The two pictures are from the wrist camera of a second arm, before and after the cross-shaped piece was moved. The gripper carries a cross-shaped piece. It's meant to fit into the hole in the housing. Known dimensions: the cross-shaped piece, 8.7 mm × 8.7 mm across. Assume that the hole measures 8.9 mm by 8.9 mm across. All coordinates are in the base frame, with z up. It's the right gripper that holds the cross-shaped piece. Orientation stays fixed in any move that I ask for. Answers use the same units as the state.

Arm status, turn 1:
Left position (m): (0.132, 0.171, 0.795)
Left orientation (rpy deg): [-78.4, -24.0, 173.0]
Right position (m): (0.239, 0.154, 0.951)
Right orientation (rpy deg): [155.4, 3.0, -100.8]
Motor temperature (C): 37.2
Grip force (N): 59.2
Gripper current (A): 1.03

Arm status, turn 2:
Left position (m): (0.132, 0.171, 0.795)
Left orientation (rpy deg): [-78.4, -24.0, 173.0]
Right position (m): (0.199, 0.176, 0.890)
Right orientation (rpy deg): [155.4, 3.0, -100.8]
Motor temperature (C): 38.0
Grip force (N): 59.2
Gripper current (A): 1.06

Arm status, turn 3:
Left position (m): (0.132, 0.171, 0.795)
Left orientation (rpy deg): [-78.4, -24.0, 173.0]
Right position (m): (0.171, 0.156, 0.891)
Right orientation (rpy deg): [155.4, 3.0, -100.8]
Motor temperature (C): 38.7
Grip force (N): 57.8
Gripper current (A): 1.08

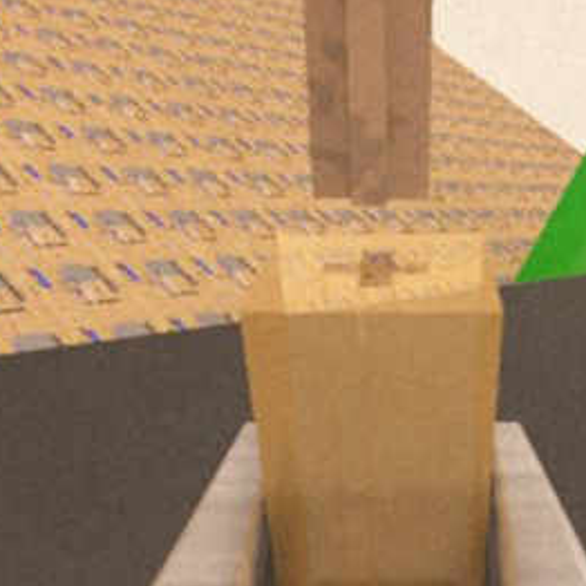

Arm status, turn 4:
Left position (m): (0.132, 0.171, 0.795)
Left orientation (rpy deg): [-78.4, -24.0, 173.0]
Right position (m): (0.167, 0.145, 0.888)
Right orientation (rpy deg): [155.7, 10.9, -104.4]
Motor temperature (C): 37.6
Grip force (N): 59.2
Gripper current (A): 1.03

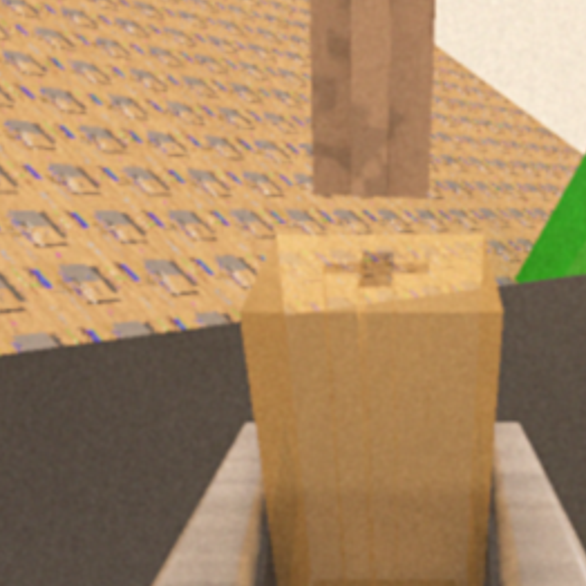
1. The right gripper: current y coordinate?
0.145 m

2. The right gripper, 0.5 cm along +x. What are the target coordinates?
(0.172, 0.145, 0.888)
